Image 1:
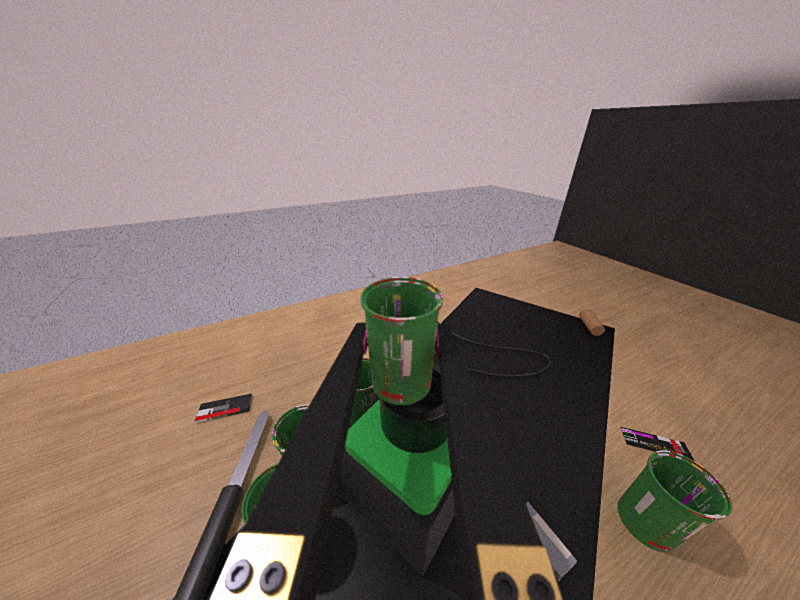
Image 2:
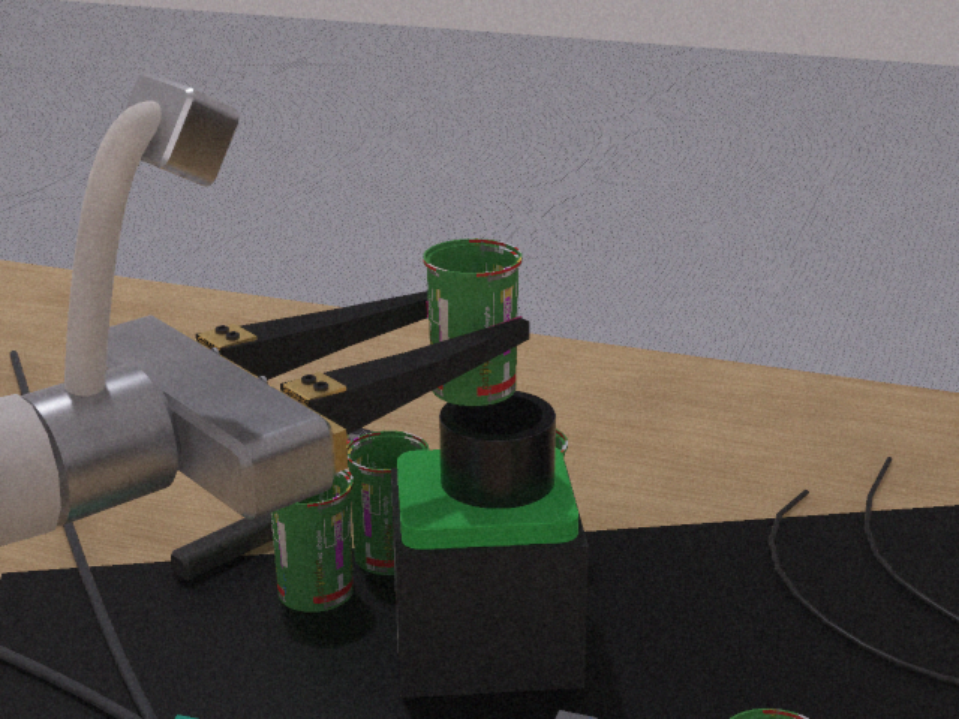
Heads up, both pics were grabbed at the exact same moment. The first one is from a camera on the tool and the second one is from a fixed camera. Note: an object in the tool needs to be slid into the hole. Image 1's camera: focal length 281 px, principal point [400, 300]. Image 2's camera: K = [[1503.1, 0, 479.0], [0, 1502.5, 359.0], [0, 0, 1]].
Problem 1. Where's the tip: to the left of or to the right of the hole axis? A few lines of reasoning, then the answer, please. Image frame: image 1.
Tip at [401, 380], hole at [417, 386]
Gap along the axis ≈ 10.6 mm
Pushed straight in, it lands at [401, 391]
Its miss has a component of 15.9 px left
Scale that way ≈ 1.55 px/mm
Offset = 15.9 / 1.55 = 10.3 mm
Answer: left
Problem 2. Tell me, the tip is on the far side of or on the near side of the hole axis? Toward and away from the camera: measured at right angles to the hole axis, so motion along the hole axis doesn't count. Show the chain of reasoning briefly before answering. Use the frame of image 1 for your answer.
Image 1: tip at [401, 380], hole at [417, 386]
Image 2: tip at [473, 387], hole at [497, 414]
Let g be the gap along the axis, d the offset away from image 1's camera, and s the offset to the right in image 1
s ≈ -10.3 mm
In image 1 it looks 3.1 mm out along the axis: 0.66 g + 0.75 d + 0.03 s = 3.1
In image 2 it looks -10.3 mm across the axis (right is positive): 0.77 d + 0.64 s = -10.3
Solving: g = 10.6 mm, d = -4.8 mm
Answer: near side
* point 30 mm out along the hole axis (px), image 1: [419, 351]
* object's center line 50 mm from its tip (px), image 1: [401, 313]
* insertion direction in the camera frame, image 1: [0.00, 0.85, 0.52]
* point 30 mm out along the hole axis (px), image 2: [497, 351]
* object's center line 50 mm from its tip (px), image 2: [472, 280]
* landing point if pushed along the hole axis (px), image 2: [474, 409]
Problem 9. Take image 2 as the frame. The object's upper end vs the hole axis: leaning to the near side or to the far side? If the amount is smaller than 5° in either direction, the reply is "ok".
ok
